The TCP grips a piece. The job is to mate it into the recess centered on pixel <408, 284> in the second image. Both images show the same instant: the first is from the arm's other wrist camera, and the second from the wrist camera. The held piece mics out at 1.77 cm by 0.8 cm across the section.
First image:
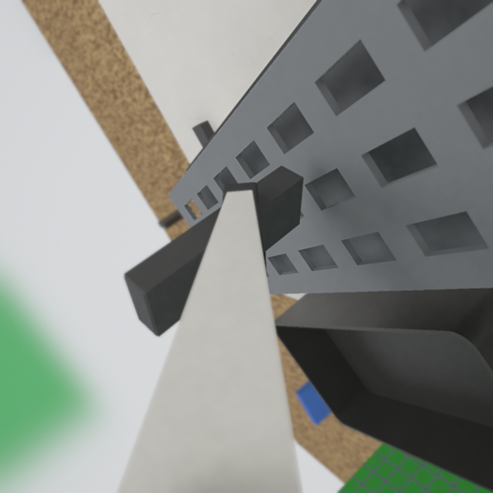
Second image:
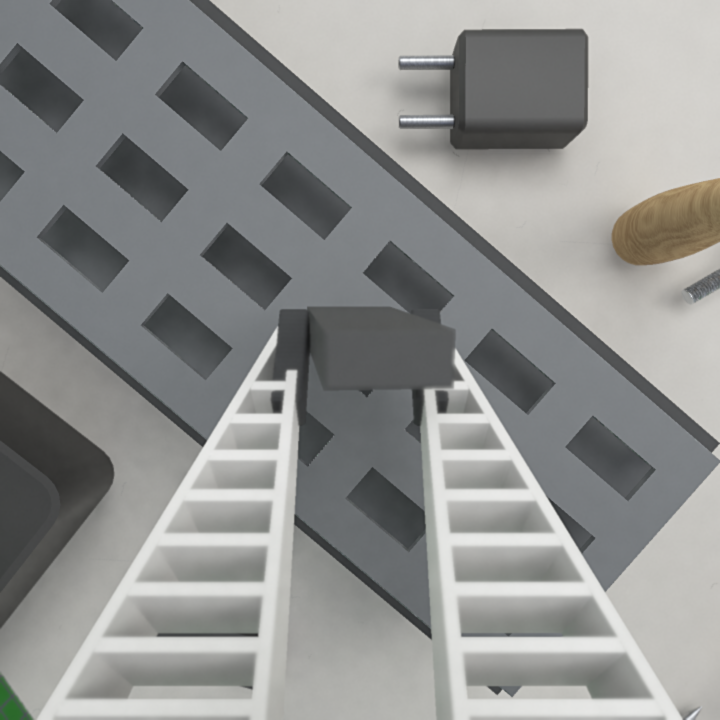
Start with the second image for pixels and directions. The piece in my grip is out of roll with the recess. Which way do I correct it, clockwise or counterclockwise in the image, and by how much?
Clockwise, by 41°.

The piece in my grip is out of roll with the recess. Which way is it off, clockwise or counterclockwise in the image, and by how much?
Counterclockwise, by 41°.

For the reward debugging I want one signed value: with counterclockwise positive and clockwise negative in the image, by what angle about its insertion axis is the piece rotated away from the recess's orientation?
41°

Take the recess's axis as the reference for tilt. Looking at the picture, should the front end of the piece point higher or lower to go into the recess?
lower

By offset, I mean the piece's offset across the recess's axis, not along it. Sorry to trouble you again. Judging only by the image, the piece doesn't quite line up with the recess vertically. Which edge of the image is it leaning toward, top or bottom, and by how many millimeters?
Bottom, 9.3 mm

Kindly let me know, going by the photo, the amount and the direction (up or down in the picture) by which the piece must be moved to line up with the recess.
Up, 9.3 mm

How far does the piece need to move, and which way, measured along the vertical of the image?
9.3 mm toward the top

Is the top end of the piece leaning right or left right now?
Right

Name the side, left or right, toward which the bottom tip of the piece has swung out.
left

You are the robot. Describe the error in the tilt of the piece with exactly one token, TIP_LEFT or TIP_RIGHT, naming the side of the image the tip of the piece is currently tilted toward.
TIP_LEFT

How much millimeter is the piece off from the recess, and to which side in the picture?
13.5 mm to the left

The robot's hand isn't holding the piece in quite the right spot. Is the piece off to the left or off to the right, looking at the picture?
It's off to the left.

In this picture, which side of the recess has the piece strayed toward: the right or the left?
It has strayed toward the left.
